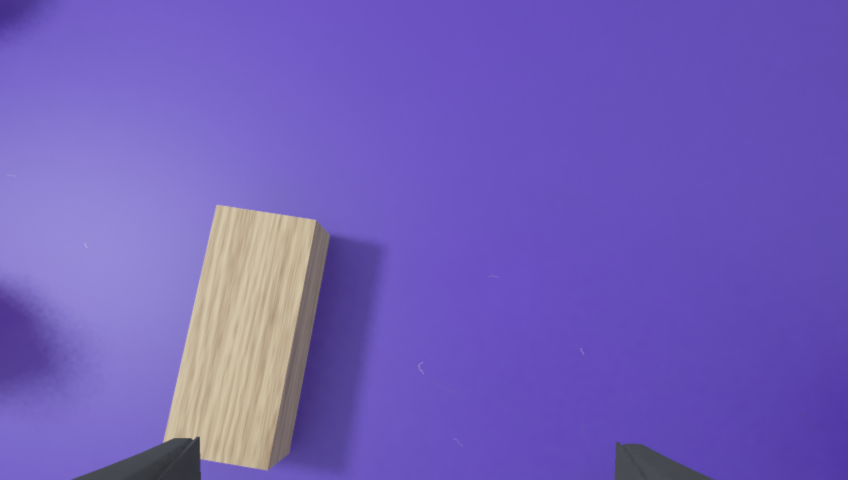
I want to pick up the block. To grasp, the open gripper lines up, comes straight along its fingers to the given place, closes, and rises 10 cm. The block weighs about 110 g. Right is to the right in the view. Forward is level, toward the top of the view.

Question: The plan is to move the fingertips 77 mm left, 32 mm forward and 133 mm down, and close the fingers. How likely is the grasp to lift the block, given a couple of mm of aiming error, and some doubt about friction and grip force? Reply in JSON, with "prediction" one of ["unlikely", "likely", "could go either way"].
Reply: {"prediction": "likely"}

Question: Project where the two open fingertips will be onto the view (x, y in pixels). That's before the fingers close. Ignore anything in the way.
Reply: (149, 332) and (348, 334)
